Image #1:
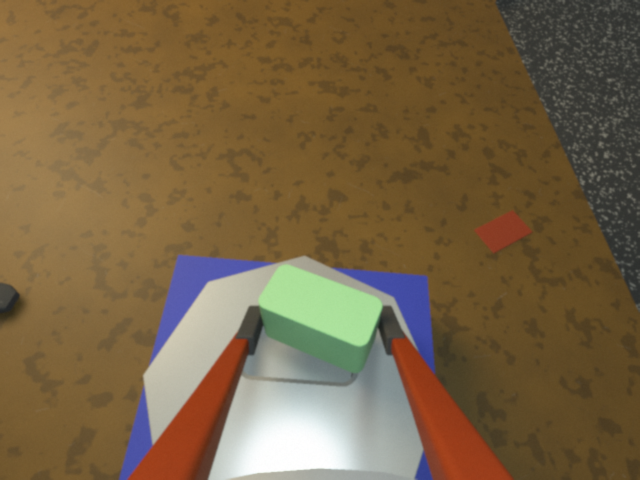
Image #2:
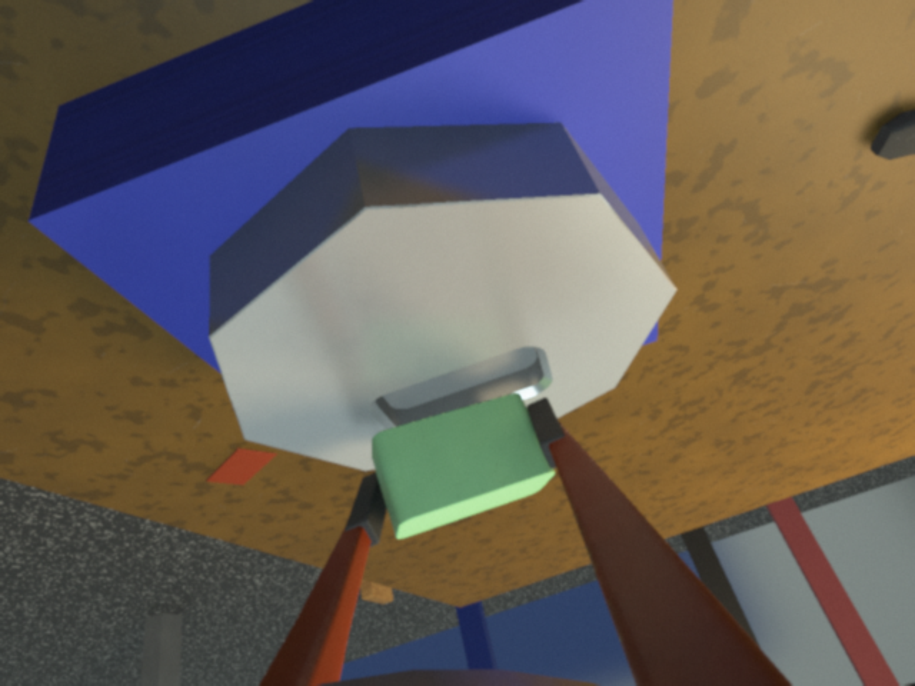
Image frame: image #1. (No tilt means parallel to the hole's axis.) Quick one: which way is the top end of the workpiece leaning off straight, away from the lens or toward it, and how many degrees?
Away from the lens, 9°

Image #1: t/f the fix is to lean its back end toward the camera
true

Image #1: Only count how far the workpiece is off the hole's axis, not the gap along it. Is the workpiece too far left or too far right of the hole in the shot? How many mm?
Right, 8 mm

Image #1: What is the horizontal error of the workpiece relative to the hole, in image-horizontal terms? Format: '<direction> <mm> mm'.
right 8 mm

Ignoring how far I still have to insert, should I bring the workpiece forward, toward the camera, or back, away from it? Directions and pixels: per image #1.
I should bring it forward.

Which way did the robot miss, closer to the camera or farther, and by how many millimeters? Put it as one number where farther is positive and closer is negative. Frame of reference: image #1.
+7 mm

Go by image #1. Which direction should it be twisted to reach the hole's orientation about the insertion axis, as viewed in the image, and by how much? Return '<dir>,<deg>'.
counterclockwise,21

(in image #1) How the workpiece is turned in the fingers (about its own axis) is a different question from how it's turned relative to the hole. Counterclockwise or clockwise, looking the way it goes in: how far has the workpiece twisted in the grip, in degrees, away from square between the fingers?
clockwise, 24 degrees

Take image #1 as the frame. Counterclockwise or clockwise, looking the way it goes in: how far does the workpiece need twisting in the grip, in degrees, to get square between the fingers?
counterclockwise, 24 degrees

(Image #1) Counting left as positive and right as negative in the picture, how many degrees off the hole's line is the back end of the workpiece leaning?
5°

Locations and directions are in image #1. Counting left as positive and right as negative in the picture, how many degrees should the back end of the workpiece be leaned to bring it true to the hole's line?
-5°
